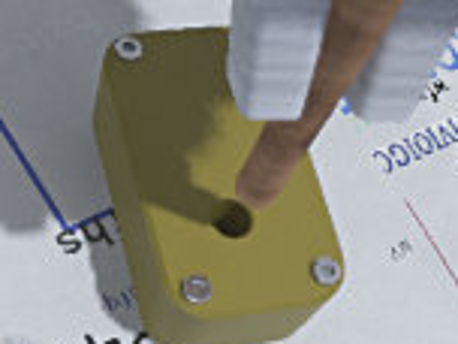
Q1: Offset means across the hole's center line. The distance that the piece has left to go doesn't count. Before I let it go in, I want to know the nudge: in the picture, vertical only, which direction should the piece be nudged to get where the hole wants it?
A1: Up
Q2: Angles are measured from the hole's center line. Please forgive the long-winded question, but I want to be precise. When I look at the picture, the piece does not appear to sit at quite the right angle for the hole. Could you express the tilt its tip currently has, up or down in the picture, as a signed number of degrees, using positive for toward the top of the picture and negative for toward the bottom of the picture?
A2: +3°
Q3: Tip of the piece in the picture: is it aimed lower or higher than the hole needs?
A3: higher
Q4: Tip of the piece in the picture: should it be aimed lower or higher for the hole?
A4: lower
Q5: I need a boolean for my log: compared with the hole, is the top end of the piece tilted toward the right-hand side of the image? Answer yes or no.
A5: no
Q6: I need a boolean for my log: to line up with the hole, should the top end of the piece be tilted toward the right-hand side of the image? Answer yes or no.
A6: yes
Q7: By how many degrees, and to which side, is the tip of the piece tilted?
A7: 2° to the right
